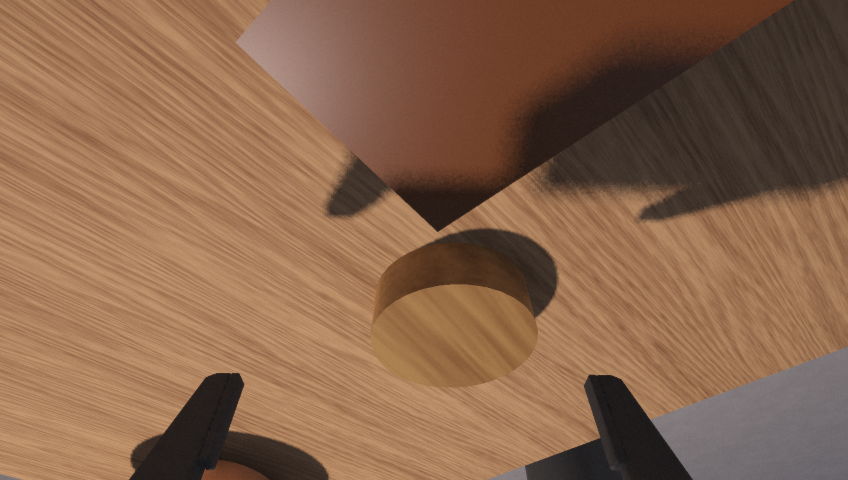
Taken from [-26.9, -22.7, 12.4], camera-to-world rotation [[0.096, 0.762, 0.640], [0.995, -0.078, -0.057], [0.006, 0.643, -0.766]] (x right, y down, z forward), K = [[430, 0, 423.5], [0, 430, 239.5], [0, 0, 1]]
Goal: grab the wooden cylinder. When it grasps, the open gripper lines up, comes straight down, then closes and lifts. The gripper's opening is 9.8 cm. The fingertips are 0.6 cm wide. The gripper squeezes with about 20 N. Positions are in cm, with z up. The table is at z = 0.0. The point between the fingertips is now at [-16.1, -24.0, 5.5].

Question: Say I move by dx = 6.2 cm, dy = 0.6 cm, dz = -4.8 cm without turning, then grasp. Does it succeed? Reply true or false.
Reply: false
